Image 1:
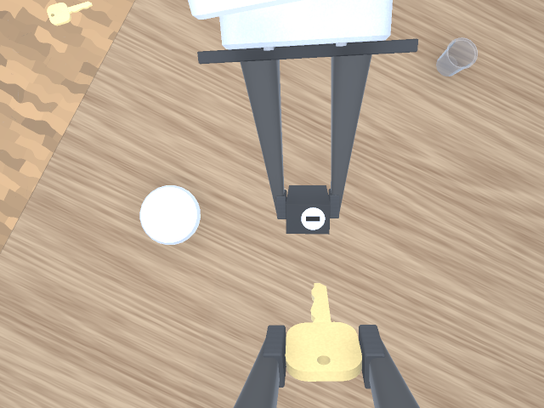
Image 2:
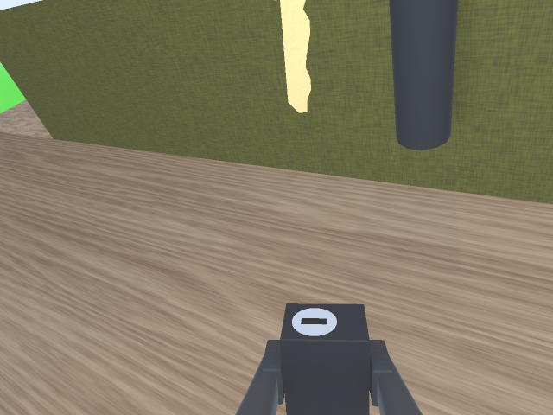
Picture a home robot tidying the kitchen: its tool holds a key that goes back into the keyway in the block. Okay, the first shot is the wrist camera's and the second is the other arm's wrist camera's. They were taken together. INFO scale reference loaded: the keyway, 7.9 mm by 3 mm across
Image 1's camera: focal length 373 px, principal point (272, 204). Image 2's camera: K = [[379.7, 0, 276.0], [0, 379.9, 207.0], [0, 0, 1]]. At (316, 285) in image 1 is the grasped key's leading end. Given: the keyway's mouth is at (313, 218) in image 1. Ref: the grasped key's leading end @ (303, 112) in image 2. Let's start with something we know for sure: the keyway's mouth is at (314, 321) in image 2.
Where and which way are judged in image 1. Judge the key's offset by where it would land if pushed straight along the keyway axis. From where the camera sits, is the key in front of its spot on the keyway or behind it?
behind

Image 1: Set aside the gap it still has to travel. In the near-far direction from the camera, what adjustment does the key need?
Move it nearer the camera.

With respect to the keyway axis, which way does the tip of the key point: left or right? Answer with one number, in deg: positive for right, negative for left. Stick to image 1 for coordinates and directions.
-1

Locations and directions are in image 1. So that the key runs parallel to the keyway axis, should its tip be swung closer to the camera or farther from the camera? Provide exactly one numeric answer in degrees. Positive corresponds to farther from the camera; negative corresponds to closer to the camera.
1

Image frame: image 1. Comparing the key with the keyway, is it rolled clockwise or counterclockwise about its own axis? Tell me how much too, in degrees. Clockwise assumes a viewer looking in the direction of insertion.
counterclockwise, 3°

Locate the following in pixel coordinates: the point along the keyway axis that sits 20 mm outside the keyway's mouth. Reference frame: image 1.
(313, 231)

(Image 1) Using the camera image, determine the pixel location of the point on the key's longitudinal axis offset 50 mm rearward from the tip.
(324, 374)

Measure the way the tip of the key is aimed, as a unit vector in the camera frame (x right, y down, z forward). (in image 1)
[0.07, -0.31, 0.95]

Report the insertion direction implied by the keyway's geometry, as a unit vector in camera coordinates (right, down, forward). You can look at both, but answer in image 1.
[0.09, -0.30, 0.95]

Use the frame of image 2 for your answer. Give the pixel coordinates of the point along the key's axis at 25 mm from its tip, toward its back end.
(296, 8)

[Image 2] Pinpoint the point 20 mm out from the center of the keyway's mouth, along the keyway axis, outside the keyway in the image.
(311, 262)

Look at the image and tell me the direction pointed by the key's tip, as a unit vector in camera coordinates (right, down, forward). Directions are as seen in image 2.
[0.09, 0.94, 0.32]

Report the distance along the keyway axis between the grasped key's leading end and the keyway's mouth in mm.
60.6 mm

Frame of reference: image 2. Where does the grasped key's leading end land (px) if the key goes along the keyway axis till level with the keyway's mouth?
(313, 305)

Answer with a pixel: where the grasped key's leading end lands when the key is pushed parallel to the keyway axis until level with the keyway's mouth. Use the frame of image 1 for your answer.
(313, 232)
